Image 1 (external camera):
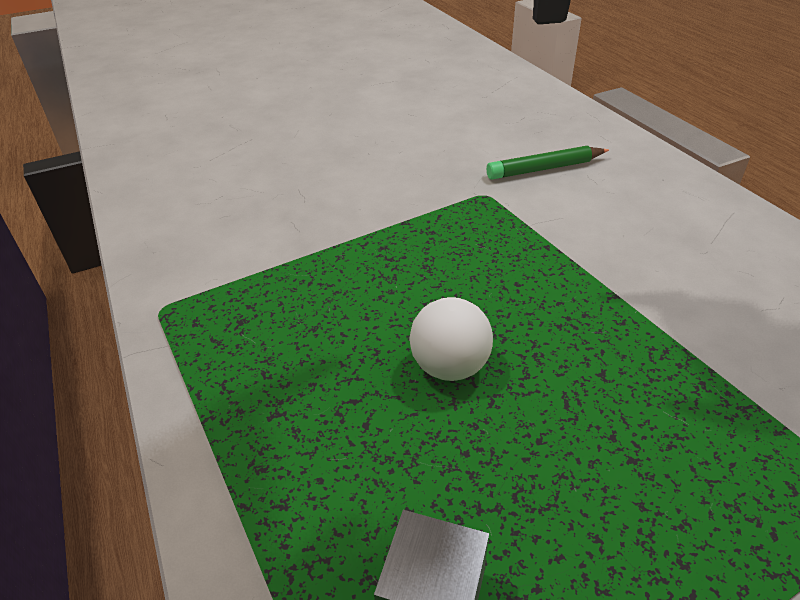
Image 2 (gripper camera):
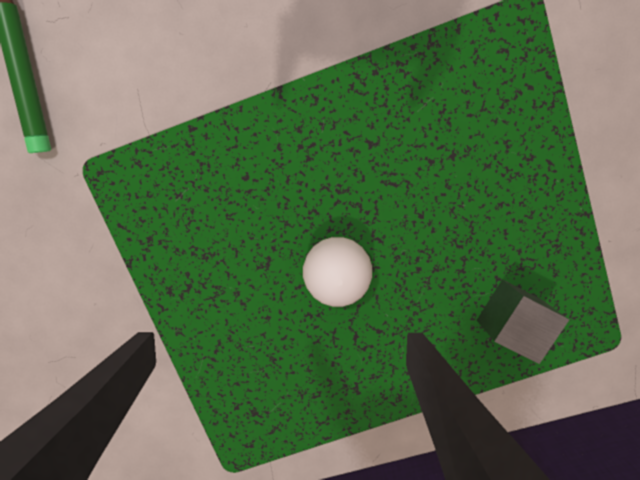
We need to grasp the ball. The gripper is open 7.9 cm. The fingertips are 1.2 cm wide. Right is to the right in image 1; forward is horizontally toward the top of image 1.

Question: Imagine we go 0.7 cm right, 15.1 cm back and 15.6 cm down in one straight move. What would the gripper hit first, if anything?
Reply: Nothing
